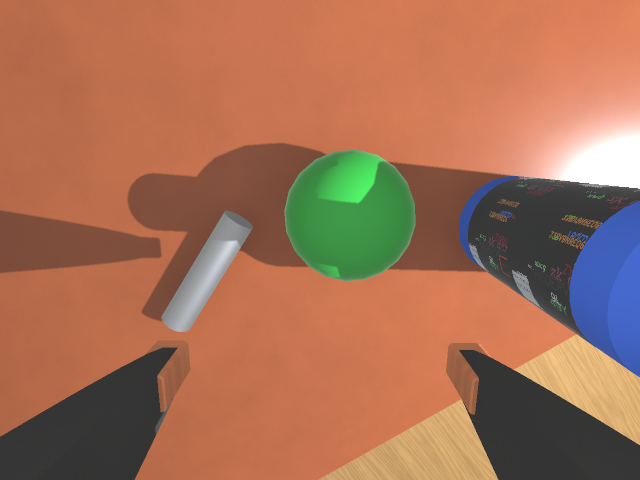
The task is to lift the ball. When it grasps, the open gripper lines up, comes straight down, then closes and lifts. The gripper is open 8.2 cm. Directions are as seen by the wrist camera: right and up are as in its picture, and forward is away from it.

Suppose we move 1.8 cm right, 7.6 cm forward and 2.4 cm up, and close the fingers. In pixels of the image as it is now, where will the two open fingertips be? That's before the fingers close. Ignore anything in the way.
(274, 264) and (430, 265)

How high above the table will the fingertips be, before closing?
4.3 cm

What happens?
It slips out as the fingers close.
